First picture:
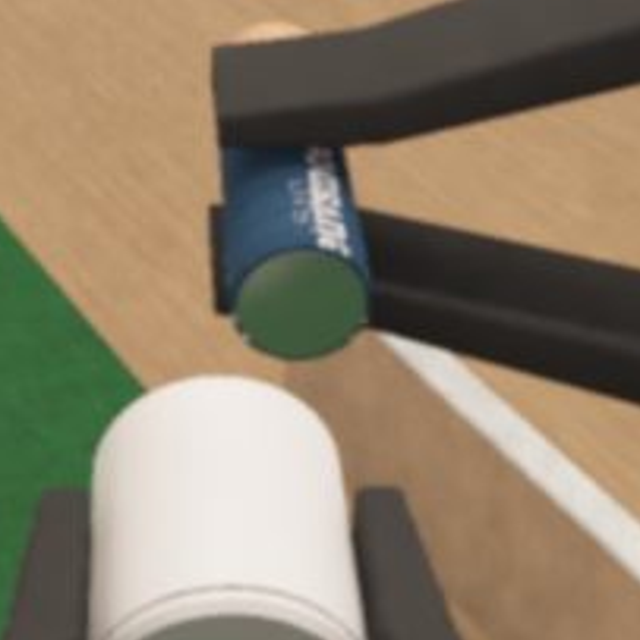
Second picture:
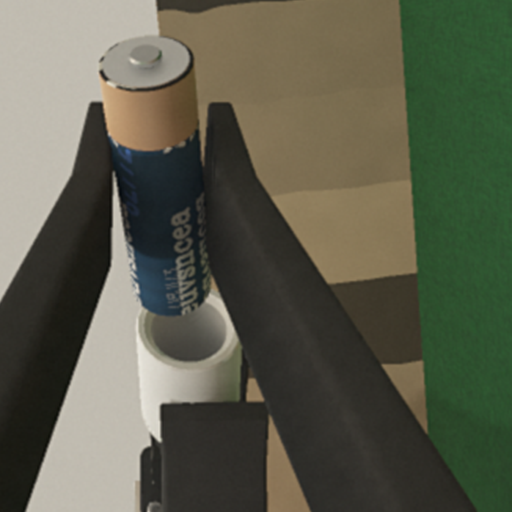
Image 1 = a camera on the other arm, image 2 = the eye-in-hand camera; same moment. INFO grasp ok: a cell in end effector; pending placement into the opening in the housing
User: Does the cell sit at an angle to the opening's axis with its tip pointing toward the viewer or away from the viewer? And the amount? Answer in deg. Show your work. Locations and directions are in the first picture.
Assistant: Tip at (300, 306)
20 mm back along its center line: (287, 201)
If it were straight, that would be at (287, 211)
The difference has a component of 9.3 px toward the viewer
At about 8.07 px/mm, that's 9.3 / 8.07 = 1.2 mm
Its back end leans asin(1.2 / 20) = 3° that way, so its tip points away from the viewer
=> 3 deg away

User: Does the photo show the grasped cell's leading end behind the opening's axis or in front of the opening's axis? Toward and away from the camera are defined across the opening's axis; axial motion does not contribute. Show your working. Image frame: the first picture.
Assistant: The first picture: tip at (300, 306), opening at (215, 475)
The second picture: tip at (172, 285), opening at (188, 324)
Let g be the gap along the axis, d the offset away from the first picture's camera, and s the offset to the right in the first picture
s ≈ 9.6 mm
In the first picture it looks 16.5 mm out along the axis: 0.61 g - 0.79 d + 0.04 s = 16.5
In the second picture it looks -2.9 mm across the axis (right is positive): 1.0 d - 0.07 s = -2.9
Solving: g = 23.5 mm, d = -2.2 mm
=> In front
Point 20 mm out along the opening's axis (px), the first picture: (208, 354)
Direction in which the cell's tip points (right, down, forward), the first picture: [-0.03, 0.63, -0.78]
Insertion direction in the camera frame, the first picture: [-0.03, 0.58, -0.81]
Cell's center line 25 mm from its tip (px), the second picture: (160, 184)
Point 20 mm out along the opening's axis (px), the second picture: (187, 258)
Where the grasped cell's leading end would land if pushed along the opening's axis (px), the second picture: (174, 364)
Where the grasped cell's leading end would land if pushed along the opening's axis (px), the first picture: (321, 444)

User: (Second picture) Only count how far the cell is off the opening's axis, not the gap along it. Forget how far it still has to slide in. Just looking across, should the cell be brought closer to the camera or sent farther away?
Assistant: farther away

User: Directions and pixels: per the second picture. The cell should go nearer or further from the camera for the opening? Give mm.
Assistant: Further, 9.3 mm.
